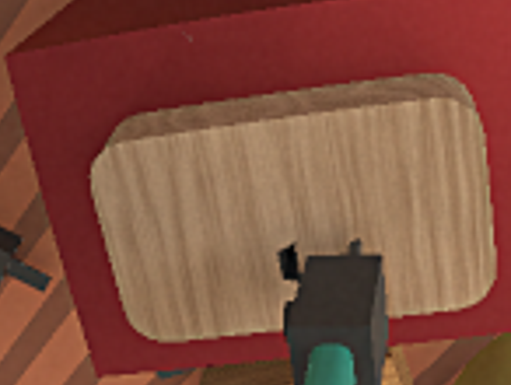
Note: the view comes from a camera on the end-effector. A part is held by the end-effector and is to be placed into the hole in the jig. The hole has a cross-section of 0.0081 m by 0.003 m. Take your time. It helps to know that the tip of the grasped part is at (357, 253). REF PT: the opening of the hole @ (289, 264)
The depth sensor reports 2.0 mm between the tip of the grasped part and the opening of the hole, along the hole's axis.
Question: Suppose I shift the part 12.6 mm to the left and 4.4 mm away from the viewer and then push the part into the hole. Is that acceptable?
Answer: No. Swing the part's back end 5° to the right and 2° toward the viewer, pivoting on its tip. Twist it 3° anticlockwise, as seen from its back end. Then make that move, and push it straight in.
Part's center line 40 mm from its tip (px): (331, 378)
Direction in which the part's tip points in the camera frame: [0.14, -0.50, 0.86]
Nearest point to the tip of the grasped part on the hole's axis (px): (288, 269)
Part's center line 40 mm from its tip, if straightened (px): (356, 372)
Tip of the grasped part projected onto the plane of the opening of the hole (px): (357, 248)
